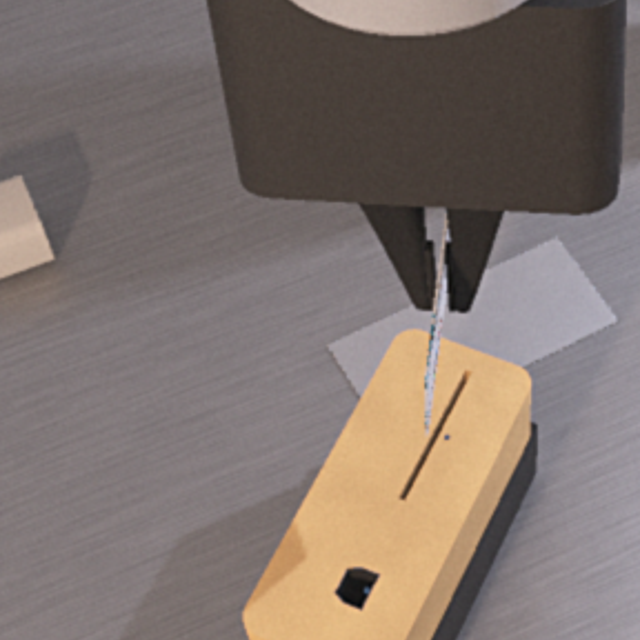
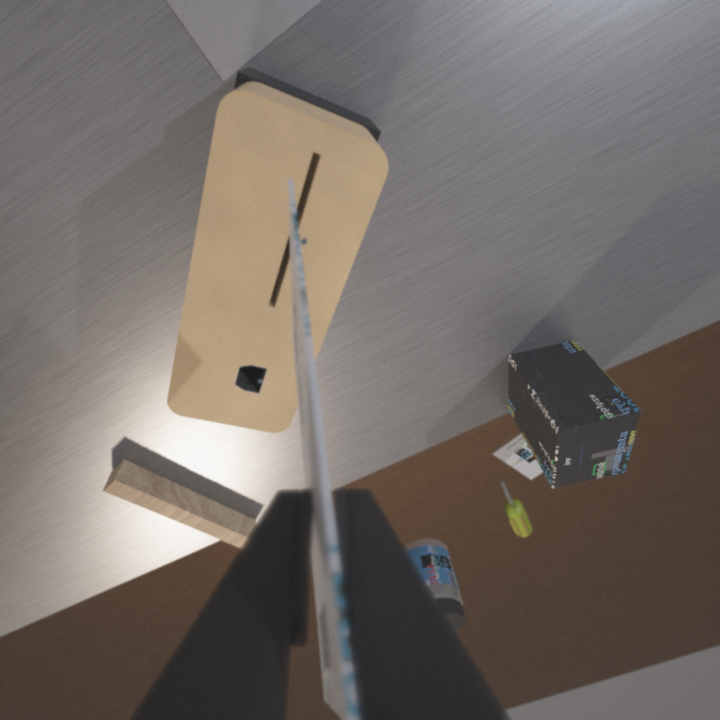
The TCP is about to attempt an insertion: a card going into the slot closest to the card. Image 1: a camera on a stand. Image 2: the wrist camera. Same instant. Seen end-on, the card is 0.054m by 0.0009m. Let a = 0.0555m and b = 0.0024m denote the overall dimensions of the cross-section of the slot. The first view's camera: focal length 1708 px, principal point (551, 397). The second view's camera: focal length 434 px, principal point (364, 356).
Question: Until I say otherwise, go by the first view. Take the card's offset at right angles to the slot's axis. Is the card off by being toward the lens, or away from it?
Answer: Away from the lens, 5.1 mm.
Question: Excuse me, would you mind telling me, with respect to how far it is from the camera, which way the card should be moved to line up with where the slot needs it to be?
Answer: Nearer the camera
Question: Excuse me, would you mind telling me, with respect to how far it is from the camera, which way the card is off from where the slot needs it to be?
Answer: Too far from the camera
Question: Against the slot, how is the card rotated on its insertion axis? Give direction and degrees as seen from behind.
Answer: Anticlockwise 17°
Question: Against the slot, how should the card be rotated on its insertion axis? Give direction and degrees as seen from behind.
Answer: Clockwise 17°
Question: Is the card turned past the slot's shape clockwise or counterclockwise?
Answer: counterclockwise
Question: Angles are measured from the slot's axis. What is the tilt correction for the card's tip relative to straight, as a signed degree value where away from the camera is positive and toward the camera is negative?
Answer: -19°
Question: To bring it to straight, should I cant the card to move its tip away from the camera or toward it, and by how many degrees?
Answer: Tip toward the camera, 19°
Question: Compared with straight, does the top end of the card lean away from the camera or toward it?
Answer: toward
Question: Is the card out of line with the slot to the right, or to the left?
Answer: right
